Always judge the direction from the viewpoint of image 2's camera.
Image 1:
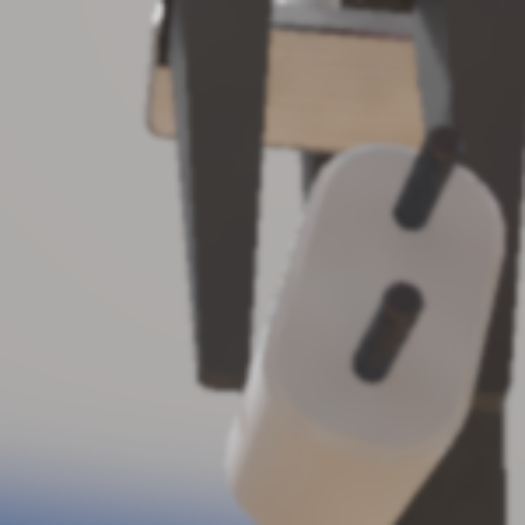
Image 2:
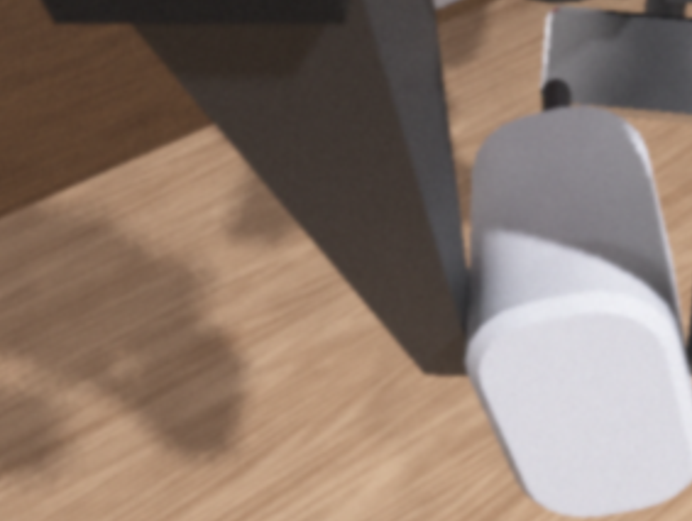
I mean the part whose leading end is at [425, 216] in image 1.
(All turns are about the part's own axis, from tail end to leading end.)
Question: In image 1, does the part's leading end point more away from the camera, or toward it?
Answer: Toward
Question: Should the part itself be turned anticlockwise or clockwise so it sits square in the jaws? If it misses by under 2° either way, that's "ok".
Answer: Clockwise
